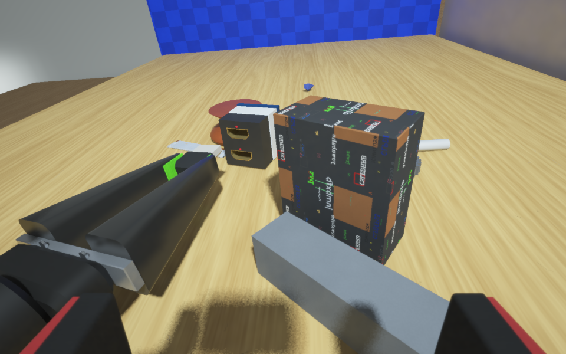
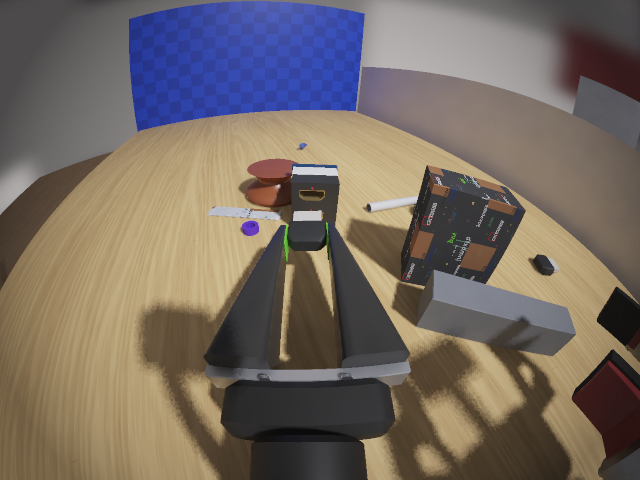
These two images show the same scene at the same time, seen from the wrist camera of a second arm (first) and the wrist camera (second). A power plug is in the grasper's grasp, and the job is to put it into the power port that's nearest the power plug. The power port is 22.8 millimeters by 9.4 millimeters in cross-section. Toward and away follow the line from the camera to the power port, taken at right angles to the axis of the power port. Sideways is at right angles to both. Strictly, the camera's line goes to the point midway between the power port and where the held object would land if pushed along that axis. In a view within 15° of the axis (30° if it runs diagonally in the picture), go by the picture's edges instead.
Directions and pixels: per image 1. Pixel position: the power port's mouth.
(237, 133)
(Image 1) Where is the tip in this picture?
(211, 149)
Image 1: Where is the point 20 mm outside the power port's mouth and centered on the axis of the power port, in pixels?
(227, 142)
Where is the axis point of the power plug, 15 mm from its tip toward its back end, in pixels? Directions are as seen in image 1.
(202, 157)
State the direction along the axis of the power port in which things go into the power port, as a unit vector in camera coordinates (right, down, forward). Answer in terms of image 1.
[0.37, -0.51, 0.77]
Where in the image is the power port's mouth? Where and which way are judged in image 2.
(311, 195)
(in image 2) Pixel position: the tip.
(307, 215)
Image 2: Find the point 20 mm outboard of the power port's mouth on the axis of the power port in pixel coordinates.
(312, 205)
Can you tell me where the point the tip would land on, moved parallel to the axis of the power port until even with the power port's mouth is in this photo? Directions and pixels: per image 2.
(308, 193)
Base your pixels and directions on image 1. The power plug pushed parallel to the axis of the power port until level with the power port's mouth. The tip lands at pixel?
(234, 131)
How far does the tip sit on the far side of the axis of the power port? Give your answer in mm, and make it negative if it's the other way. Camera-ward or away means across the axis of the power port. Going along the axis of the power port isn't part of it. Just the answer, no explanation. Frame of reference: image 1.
2
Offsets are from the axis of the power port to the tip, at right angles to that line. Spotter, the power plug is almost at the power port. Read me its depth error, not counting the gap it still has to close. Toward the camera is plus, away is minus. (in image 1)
-2 mm
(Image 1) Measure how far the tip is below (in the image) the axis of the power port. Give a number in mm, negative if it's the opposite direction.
-4
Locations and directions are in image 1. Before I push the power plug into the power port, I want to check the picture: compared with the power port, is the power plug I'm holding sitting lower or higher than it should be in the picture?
higher
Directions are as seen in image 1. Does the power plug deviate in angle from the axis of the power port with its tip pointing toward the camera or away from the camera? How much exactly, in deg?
3° toward
